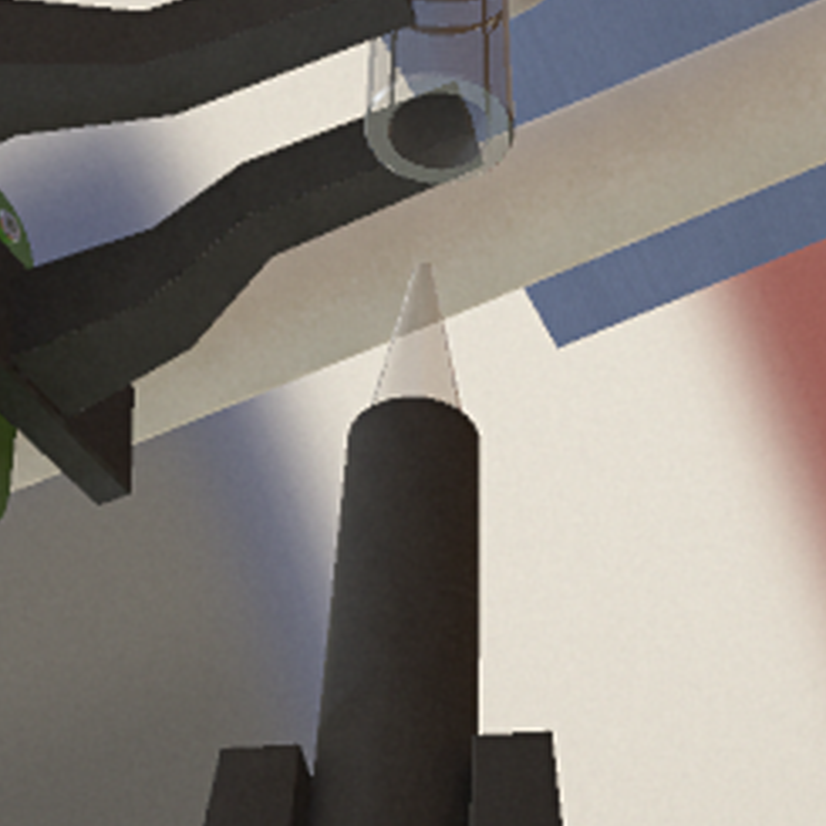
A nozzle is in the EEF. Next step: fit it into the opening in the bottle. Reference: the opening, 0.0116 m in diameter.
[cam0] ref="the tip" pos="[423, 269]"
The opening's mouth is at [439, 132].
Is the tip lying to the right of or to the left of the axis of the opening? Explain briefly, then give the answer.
Tip at [423, 269], opening at [439, 132]
Gap along the axis ≈ 15.7 mm
Pushed straight in, it lands at [425, 167]
Its miss has a component of 14.3 px left
Scale that way ≈ 8.79 px/mm
Offset = 14.3 / 8.79 = 1.6 mm
=> Left
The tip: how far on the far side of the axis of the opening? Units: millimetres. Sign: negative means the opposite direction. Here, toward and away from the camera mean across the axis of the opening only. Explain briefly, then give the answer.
Tip at [423, 269], opening at [439, 132]
Gap along the axis ≈ 15.7 mm
Pushed straight in, it lands at [425, 167]
Its miss has a component of 35.6 px to the far side
Scale that way ≈ 6.44 px/mm
Offset = 35.6 / 6.44 = 5.5 mm
=> 5.5
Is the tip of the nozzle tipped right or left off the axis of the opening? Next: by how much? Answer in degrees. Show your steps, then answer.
Tip at [423, 269]
50 mm back along its center line: [401, 676]
If it were straight, that would be at [416, 713]
The difference has a component of 14.9 px left
At about 12.21 px/mm, that's 14.9 / 12.21 = 1.2 mm
Its rear end leans asin(1.2 / 50) = 1° that way, so its tip points right
=> 1° right
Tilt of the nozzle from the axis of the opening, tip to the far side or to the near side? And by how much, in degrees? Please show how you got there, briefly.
If it were straight, the nozzle would be seen about 48° from end-on
It's seen about 41° from end-on
Its rear end leans 48 - 41 = 7° to the near side, so its tip points to the far side
=> 7° to the far side
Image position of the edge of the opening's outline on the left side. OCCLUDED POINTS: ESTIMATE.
[388, 131]
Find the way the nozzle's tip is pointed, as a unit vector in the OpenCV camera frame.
[-0.03, -0.69, 0.73]
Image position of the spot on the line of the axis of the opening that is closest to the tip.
[439, 234]
